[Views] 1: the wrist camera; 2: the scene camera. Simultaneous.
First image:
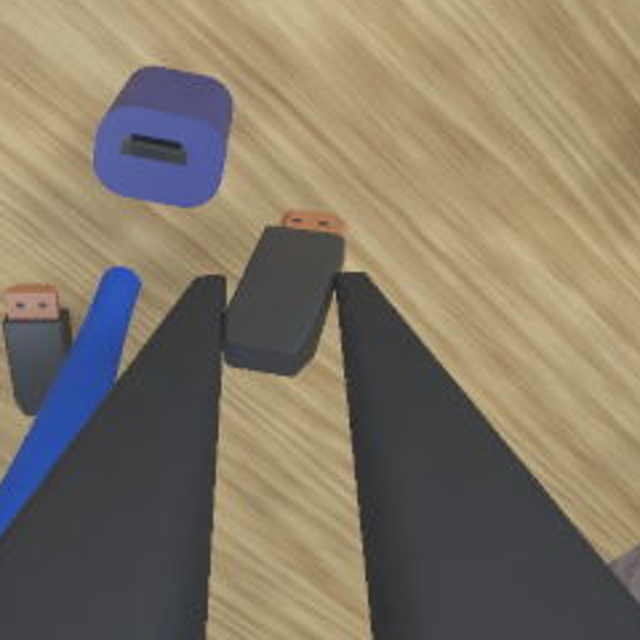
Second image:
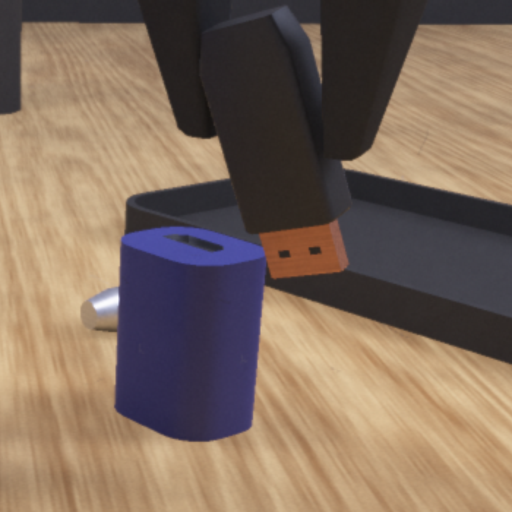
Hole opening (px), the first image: [154, 148]
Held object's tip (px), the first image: [314, 218]
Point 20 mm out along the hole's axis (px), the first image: [140, 184]
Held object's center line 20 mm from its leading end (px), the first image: [291, 276]
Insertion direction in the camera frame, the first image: [-0.03, -0.41, 0.91]
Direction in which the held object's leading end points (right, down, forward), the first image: [0.25, -0.58, 0.78]
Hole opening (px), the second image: [195, 242]
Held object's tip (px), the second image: [312, 270]
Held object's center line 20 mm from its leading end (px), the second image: [281, 158]
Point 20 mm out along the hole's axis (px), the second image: [202, 138]
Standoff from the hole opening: 4.2 mm
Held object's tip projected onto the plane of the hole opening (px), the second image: [310, 294]
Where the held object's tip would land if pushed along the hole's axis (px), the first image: [313, 210]

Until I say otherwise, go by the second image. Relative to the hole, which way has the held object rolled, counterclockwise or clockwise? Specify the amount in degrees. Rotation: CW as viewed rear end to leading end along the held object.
13° counterclockwise

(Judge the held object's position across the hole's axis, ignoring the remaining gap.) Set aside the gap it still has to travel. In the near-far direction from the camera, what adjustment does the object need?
Move it farther from the camera.

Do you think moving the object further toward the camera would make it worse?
Yes

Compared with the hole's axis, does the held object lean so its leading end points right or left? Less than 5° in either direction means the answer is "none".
Right

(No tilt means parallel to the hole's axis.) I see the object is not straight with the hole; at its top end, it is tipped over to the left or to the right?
It is tipped to the left.

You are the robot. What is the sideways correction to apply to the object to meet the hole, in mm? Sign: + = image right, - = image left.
-21.6 mm

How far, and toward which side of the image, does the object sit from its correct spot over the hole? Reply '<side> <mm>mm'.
right 21.6mm
